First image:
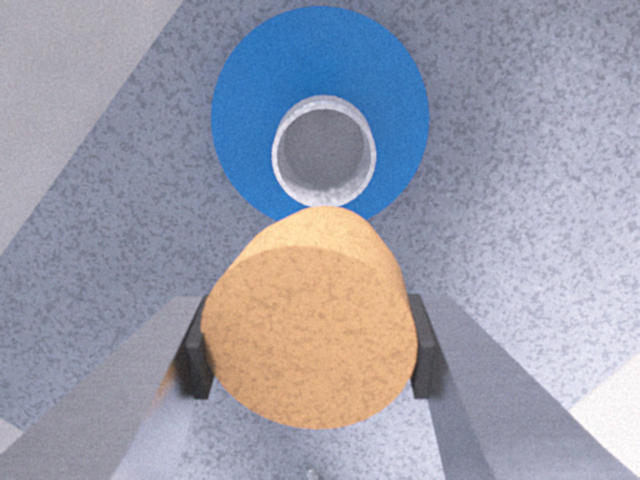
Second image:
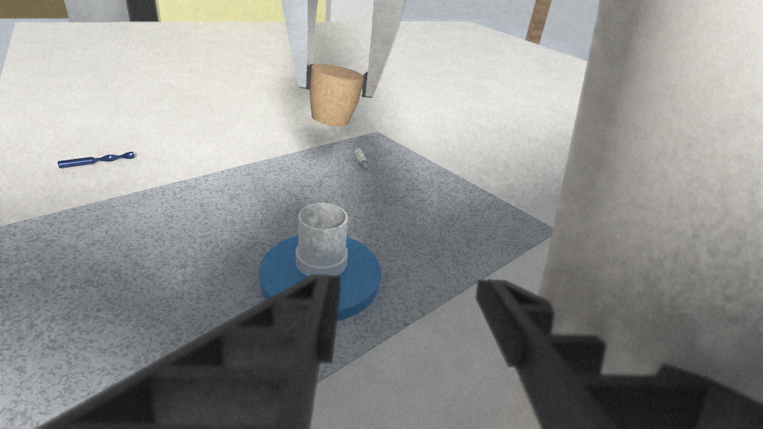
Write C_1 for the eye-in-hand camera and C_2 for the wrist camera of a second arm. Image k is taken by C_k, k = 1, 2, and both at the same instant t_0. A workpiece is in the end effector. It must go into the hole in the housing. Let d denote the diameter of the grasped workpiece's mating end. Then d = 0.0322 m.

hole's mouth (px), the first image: (323, 157)
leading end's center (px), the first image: (327, 259)
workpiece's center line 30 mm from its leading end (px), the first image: (308, 338)
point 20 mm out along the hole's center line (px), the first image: (324, 166)
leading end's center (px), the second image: (330, 119)
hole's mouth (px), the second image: (323, 216)
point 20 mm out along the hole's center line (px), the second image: (324, 192)
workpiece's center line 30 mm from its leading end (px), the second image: (337, 74)
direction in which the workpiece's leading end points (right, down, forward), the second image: [-0.22, 0.86, 0.47]
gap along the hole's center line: 69.4 mm
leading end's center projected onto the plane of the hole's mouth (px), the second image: (326, 207)
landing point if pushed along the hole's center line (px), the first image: (325, 192)
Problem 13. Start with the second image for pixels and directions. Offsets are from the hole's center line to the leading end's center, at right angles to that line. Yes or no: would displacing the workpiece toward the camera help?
Yes
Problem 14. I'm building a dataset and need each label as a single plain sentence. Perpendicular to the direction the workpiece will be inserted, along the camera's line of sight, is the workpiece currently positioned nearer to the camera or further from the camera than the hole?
It is positioned further from the camera.
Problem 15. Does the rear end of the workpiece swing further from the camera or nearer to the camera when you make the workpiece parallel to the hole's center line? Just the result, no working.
nearer
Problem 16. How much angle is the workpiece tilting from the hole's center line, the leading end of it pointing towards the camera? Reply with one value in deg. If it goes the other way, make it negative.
4
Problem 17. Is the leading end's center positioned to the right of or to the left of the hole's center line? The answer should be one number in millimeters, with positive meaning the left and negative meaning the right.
-2.0
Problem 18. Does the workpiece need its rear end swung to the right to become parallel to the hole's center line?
no
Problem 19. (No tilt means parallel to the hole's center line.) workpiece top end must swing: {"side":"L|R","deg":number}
{"side":"L","deg":7}
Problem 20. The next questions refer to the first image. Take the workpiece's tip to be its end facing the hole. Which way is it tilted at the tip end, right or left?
right
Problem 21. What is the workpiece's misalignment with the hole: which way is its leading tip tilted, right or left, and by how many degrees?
Right, 6 degrees
